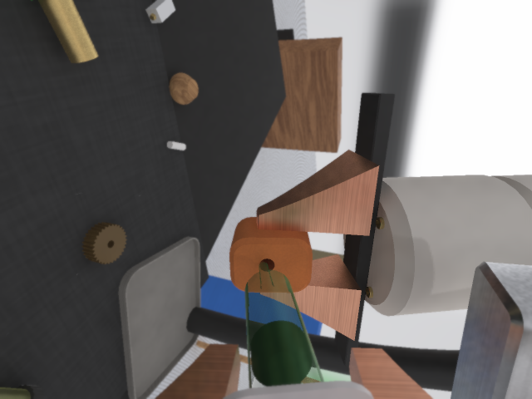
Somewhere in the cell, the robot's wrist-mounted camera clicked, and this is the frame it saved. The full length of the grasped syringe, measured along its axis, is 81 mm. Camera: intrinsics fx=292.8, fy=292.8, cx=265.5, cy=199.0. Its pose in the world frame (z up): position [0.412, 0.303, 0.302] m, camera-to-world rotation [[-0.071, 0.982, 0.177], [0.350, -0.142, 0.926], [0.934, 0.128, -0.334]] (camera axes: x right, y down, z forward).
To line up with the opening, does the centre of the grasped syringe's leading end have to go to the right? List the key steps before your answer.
Tip at (263, 266), opening at (267, 265)
Gap along the axis ≈ 0.5 mm
Pushed straight in, it lands at (263, 265)
Its miss has a component of 3.7 px to the left
Scale that way ≈ 2.5 px/mm
Offset = 3.7 / 2.5 = 1.5 mm
Answer: yes

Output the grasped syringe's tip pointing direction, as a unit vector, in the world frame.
[-0.04, 0.90, -0.44]

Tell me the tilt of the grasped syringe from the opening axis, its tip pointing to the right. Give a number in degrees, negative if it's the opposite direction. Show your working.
Tip at (263, 266)
50 mm back along its center line: (281, 361)
If it were straight, that would be at (257, 385)
The difference has a component of 23.5 px to the right
At about 4.23 px/mm, that's 23.5 / 4.23 = 5.6 mm
Its back end leans asin(5.6 / 50) = 6° that way, so its tip points to the left
Answer: -6

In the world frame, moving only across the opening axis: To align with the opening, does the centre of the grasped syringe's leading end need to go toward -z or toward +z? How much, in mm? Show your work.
Move to the right ≈ 1.5 mm, along [-0.03, 0.34, 0.94]
Move further from the camera ≈ -0.2 mm, along [0.98, 0.19, -0.04]
z: 1.5 × 0.94 + -0.2 × -0.04 = 1.4 mm
Answer: 1.4 mm +z

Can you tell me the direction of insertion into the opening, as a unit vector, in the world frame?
[-0.19, 0.92, -0.34]

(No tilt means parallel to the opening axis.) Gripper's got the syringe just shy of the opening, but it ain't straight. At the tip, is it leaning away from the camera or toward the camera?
Away

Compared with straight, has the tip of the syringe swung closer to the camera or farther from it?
farther

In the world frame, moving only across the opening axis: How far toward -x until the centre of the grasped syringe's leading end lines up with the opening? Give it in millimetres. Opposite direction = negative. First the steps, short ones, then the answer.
Move to the right ≈ 1.5 mm, along [-0.03, 0.34, 0.94]
Move further from the camera ≈ -0.2 mm, along [0.98, 0.19, -0.04]
x: 1.5 × -0.03 + -0.2 × 0.98 = -0.2 mm
Answer: 0.2

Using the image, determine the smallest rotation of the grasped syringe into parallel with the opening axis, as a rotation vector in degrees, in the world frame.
[6, 4, 8]
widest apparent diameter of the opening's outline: 15 px
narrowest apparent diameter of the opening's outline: 13 px
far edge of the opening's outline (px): (266, 271)
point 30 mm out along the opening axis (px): (265, 321)
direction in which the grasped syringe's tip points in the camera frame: [-0.10, -0.22, 0.97]
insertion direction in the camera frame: [0.02, -0.36, 0.93]
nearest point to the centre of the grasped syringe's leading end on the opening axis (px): (267, 265)
